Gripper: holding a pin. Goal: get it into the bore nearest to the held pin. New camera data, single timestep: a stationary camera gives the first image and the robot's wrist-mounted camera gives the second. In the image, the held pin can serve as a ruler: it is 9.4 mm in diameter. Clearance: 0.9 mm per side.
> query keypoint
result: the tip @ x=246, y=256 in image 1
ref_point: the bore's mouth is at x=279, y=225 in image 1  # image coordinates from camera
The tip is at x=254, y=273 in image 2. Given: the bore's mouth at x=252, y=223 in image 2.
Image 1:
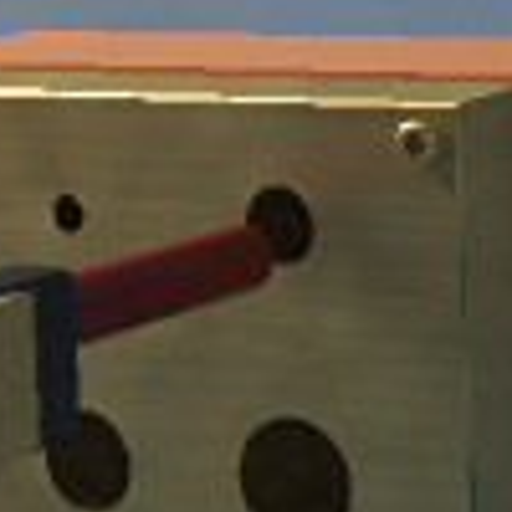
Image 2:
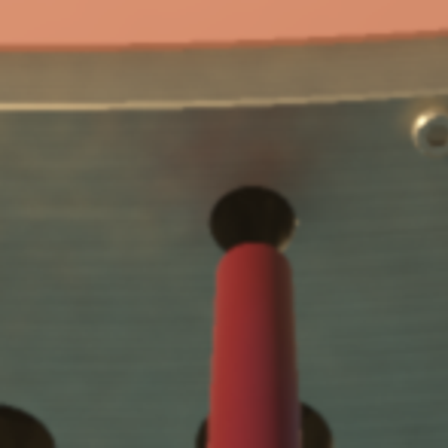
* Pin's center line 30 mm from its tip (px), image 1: x=115, y=297
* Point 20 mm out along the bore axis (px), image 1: x=196, y=250
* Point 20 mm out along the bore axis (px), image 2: x=252, y=298
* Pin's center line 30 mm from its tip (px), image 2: x=254, y=403
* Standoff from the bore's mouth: 8.7 mm
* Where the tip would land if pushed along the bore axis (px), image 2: x=254, y=242
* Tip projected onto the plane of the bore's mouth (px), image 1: x=281, y=246

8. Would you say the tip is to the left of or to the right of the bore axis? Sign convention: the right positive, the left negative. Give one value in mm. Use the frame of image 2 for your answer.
0.3

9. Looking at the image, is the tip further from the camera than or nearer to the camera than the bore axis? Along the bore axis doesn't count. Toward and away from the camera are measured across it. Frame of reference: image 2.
Further

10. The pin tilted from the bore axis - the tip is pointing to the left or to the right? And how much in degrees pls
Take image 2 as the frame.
0°
